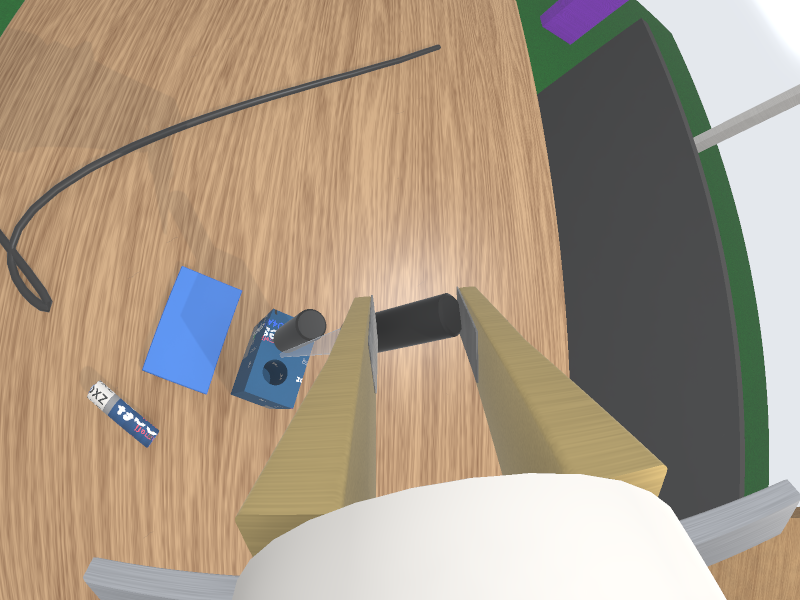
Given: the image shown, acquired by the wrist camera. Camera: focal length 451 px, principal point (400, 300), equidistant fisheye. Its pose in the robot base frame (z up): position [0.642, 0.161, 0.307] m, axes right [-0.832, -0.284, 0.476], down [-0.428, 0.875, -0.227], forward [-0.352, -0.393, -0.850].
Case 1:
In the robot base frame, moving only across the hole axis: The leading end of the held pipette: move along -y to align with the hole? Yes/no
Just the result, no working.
no
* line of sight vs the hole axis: 14°

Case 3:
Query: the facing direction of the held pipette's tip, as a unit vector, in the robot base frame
[0.35, 0.19, -0.92]
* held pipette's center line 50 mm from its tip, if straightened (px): (313, 339)
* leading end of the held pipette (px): (281, 355)

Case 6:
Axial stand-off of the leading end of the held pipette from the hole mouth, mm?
Hard to tell from nearly end-on: roughly 16 to 42 mm. A look from the side would help.

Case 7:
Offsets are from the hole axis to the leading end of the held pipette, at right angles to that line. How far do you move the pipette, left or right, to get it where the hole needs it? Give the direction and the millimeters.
5 mm right

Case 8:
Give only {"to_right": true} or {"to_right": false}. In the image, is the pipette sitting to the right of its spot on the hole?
{"to_right": false}
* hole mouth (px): (275, 372)
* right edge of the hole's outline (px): (287, 373)
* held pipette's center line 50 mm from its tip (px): (357, 337)
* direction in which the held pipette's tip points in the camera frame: [-0.79, 0.22, 0.58]
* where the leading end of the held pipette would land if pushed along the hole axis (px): (266, 362)

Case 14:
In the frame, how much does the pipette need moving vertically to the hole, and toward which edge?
5 mm, toward the bottom edge

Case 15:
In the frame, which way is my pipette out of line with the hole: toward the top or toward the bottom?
top

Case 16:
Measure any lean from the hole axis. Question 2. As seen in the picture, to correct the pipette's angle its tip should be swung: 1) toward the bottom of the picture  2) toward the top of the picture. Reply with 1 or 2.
2

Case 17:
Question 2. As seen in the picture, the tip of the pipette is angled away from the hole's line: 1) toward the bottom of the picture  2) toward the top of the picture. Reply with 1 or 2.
1

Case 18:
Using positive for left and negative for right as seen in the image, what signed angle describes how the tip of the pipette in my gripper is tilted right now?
23°

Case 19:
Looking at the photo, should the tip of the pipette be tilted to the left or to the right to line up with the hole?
To the right.

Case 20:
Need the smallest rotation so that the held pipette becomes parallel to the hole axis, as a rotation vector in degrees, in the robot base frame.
[-11, 21, 0]

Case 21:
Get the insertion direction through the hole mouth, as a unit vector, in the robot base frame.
[0.00, 0.00, -1.00]
